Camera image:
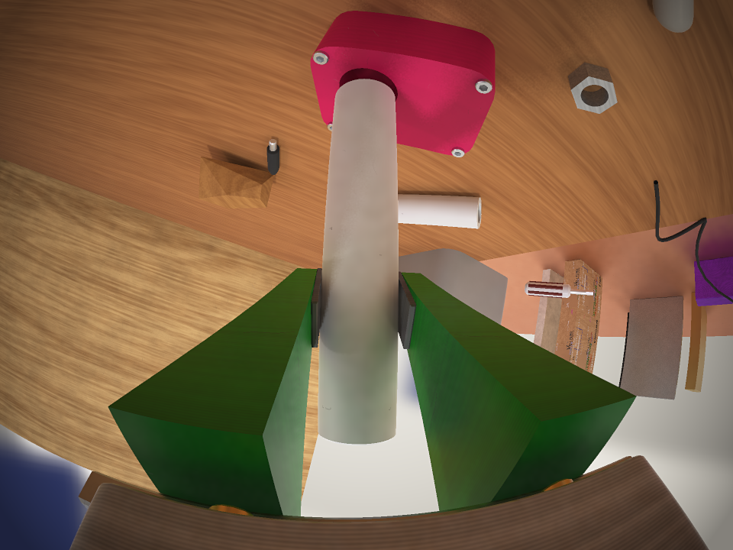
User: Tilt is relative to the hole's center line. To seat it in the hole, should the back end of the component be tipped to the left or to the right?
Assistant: left
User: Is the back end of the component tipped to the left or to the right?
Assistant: right
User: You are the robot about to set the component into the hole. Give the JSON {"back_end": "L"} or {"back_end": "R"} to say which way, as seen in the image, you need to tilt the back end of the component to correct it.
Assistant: {"back_end": "L"}
